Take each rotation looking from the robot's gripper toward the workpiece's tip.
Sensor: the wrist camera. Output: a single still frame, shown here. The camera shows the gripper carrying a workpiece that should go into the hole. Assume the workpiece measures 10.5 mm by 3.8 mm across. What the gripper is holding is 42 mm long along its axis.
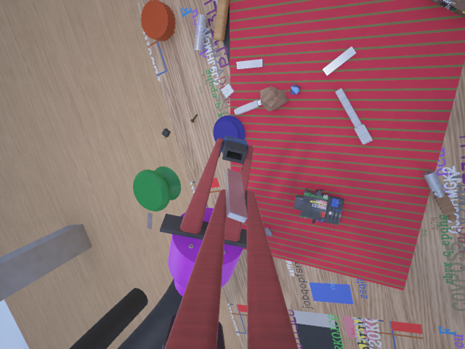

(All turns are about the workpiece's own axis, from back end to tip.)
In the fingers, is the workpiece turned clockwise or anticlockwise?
Clockwise
